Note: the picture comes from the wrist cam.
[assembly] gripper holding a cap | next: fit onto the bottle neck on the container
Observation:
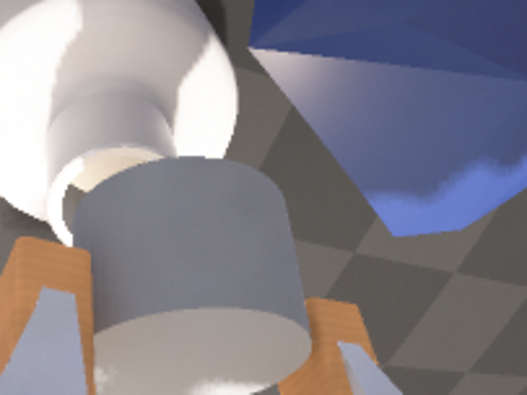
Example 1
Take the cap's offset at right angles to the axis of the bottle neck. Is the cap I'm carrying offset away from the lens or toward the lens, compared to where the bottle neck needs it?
It's offset toward the lens.
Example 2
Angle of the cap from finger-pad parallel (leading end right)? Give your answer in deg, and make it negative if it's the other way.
-3
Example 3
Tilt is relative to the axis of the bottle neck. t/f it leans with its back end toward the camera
false
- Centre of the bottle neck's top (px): (120, 206)
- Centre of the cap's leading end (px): (179, 223)
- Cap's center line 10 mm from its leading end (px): (185, 290)
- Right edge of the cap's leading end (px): (285, 208)
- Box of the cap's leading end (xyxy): [72, 154, 285, 277]
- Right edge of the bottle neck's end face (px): (187, 189)
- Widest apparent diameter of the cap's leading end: 213 px
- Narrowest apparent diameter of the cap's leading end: 122 px
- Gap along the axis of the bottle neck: 14.7 mm
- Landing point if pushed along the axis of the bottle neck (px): (161, 162)
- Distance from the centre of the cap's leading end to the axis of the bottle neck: 9.5 mm
